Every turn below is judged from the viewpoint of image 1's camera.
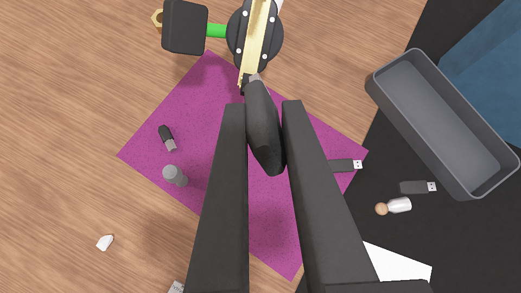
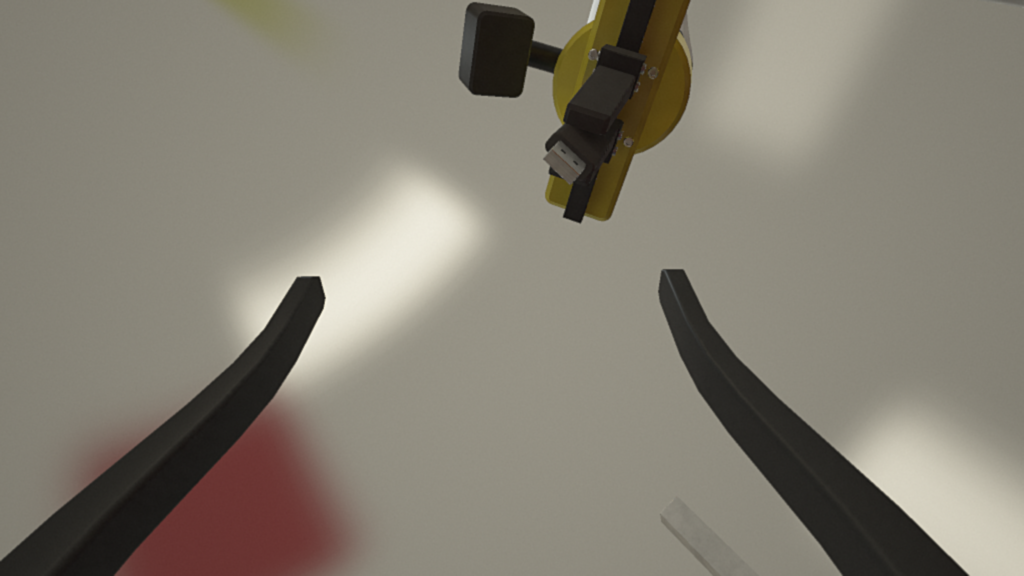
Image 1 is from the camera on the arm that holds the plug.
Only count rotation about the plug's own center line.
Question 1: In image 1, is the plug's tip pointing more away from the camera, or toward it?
away
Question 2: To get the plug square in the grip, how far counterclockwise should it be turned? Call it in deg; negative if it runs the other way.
-24.8
